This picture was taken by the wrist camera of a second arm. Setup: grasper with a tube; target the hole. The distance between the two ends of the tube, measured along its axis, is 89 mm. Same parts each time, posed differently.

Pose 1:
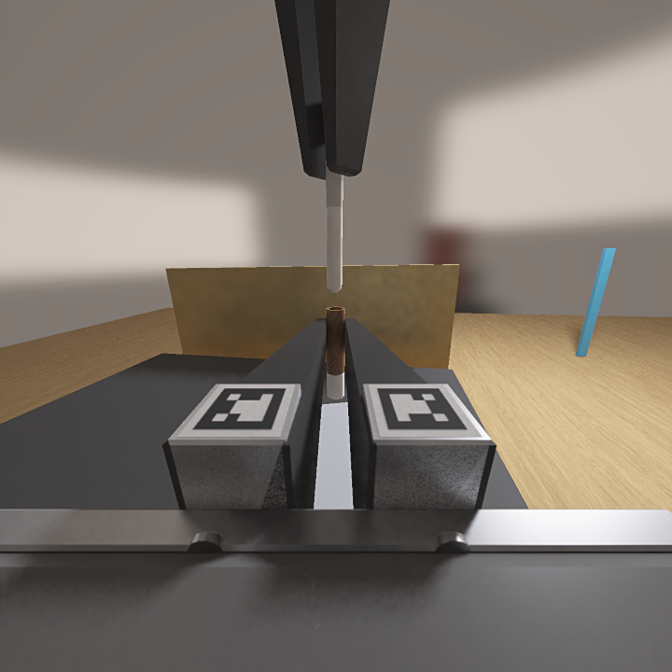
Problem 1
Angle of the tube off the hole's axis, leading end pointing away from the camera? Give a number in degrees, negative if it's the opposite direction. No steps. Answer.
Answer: 2.6

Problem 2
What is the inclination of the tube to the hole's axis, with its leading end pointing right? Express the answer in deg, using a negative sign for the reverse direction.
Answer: -0.2

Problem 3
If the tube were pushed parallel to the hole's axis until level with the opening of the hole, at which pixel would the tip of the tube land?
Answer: [334, 309]

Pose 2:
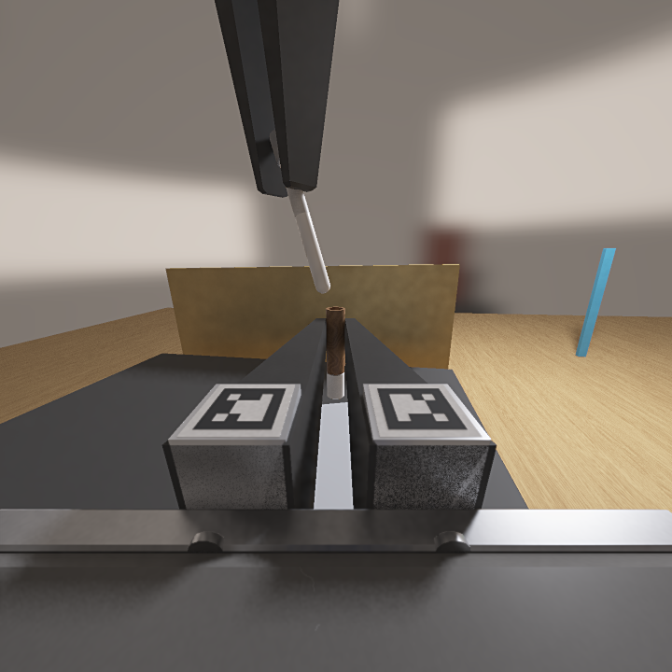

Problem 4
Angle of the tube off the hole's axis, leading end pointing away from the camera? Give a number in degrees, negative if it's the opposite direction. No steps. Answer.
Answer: -14.6

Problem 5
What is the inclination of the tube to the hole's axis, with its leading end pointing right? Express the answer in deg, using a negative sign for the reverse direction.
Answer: 15.9

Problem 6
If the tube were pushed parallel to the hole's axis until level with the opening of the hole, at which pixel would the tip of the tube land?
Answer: [325, 310]

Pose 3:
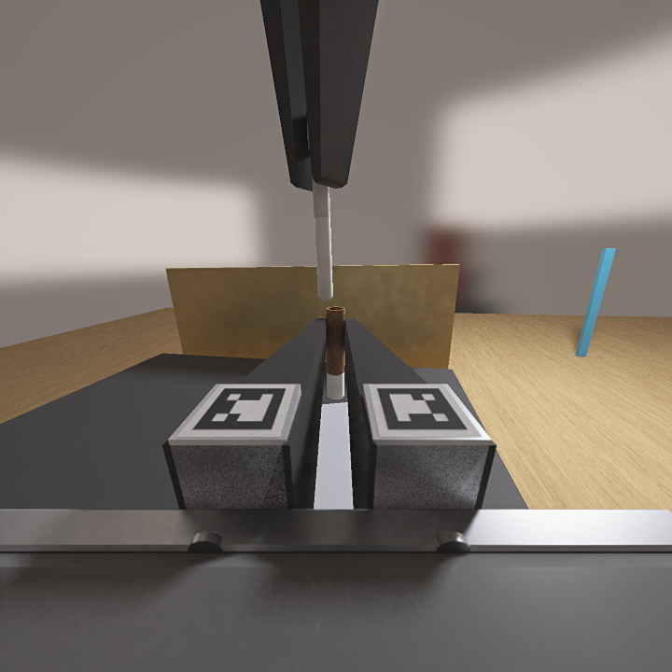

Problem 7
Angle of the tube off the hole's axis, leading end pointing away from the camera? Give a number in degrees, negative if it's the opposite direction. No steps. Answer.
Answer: 2.5

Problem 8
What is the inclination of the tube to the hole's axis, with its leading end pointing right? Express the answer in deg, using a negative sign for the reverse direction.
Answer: 1.7

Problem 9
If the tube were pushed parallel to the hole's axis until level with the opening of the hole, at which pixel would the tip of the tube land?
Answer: [325, 309]

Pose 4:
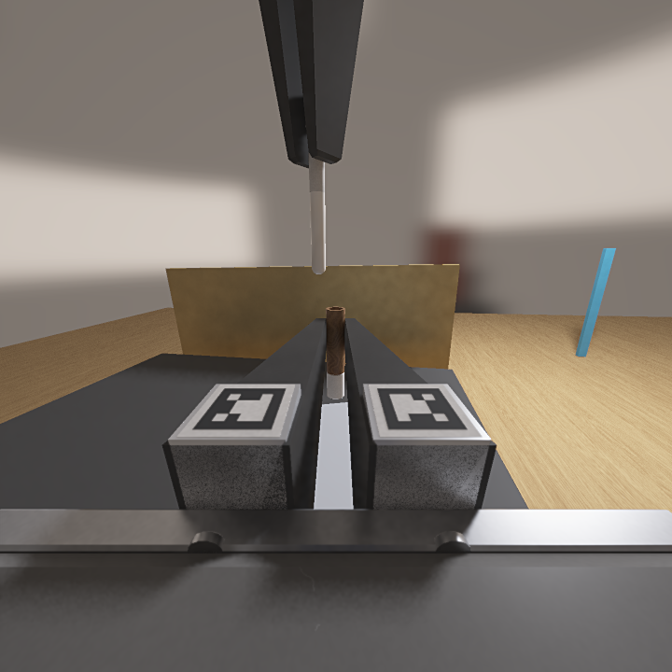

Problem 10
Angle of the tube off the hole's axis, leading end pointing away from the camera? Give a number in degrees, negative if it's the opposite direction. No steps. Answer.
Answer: 0.0

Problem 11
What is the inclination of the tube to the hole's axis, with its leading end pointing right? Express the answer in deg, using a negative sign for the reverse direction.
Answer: 0.0

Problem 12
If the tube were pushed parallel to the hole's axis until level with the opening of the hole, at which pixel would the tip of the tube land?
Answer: [319, 306]

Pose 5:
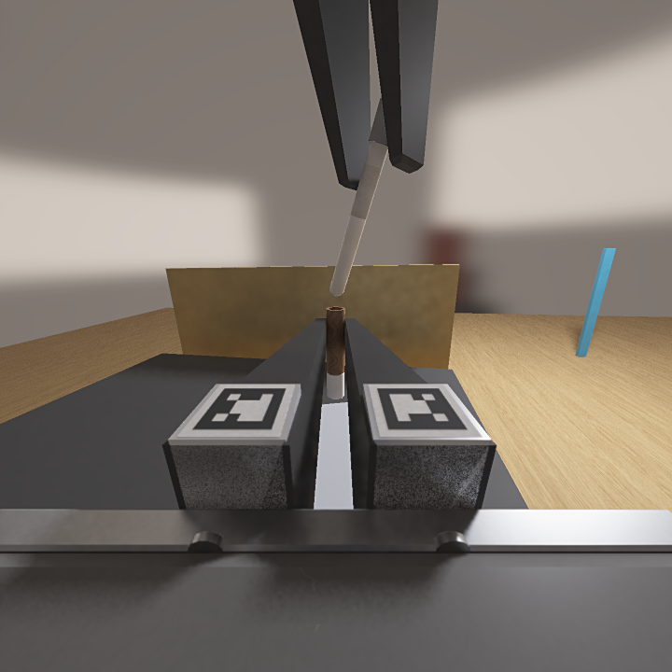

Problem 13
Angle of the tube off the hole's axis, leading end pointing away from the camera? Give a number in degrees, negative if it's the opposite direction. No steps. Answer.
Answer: 15.1

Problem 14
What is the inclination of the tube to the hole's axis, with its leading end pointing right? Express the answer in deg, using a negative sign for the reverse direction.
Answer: -15.5

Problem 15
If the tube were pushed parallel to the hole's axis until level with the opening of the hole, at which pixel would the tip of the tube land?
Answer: [335, 308]

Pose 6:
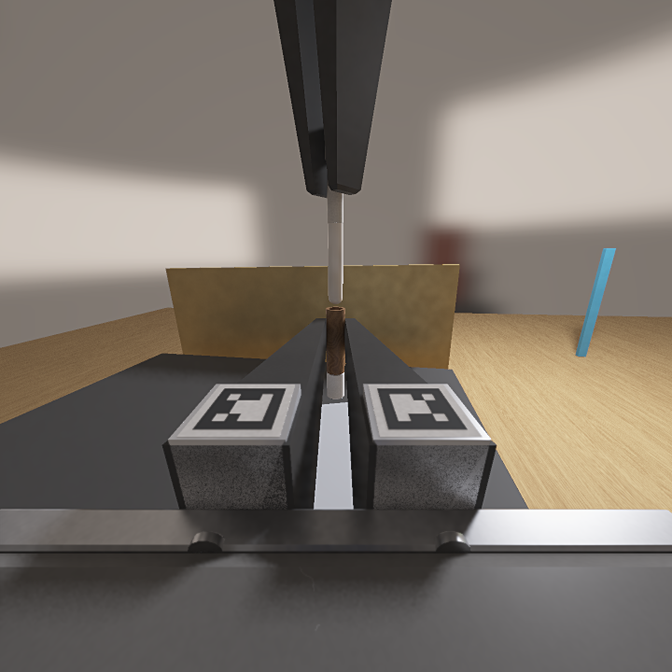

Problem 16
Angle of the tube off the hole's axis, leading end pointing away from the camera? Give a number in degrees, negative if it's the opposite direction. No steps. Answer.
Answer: 0.0

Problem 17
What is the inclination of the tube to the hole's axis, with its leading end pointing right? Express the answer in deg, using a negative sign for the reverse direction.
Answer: 0.0

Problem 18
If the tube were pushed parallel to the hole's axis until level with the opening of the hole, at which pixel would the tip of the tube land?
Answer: [335, 308]
